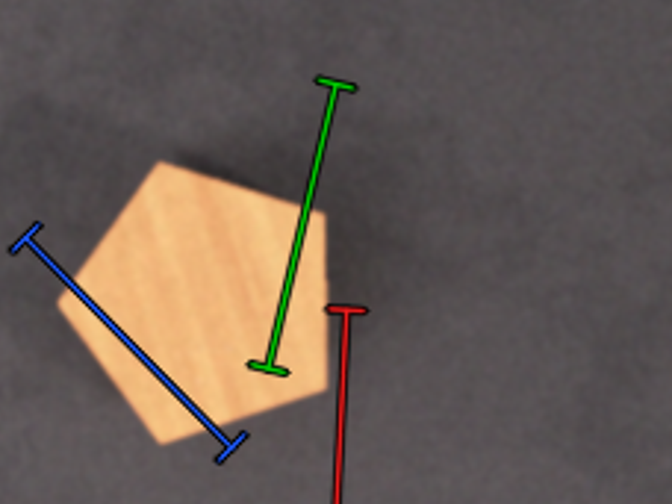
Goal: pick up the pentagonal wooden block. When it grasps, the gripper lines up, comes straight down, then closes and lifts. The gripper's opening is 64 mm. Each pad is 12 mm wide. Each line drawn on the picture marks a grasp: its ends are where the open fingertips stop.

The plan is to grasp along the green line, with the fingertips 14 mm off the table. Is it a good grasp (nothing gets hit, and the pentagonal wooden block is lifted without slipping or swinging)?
No
